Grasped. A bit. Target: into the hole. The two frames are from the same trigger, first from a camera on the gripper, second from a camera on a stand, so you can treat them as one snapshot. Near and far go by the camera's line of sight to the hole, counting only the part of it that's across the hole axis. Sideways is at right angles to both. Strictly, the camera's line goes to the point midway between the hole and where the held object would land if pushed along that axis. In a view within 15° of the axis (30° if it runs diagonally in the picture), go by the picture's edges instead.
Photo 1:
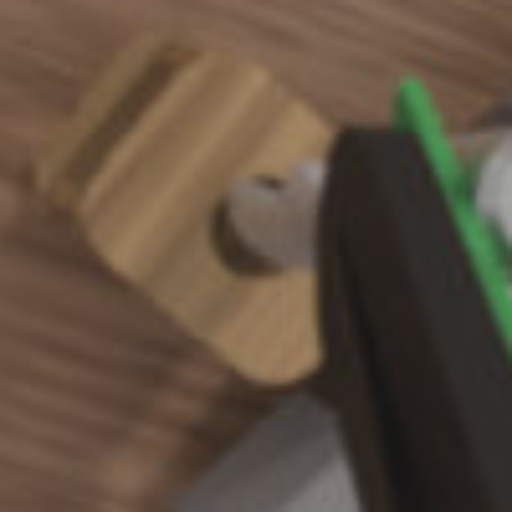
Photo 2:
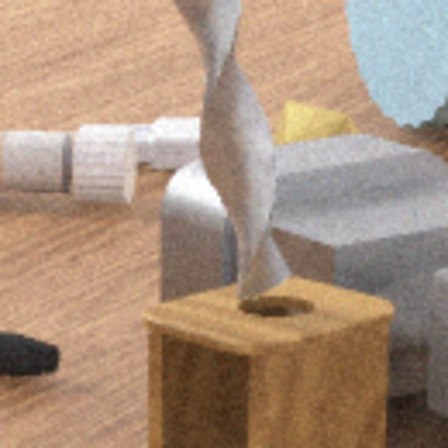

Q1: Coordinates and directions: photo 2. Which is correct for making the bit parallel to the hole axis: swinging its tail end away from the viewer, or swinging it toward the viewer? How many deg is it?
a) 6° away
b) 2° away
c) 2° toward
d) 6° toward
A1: a
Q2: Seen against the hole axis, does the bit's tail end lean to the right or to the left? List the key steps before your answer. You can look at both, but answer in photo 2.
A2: Leading end at (263, 285)
30 mm back along its center line: (228, 107)
If it were straight, that would be at (266, 99)
The difference has a component of 37.8 px to the left
At about 6.4 px/mm, that's 37.8 / 6.4 = 5.9 mm
Its tail end leans asin(5.9 / 30) = 11° that way, so its leading end points to the right
=> left
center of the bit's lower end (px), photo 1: (270, 216)
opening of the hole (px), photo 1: (261, 228)
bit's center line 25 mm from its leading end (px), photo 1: (317, 214)
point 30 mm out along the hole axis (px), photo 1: (349, 282)
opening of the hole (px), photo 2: (276, 306)
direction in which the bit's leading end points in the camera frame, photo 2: [0.20, 0.87, 0.45]
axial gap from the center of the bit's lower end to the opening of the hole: 3.5 mm
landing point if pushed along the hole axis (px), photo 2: (263, 306)
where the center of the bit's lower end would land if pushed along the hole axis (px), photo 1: (261, 211)
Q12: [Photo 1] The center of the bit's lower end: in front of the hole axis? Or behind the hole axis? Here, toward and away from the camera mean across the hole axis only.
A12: in front
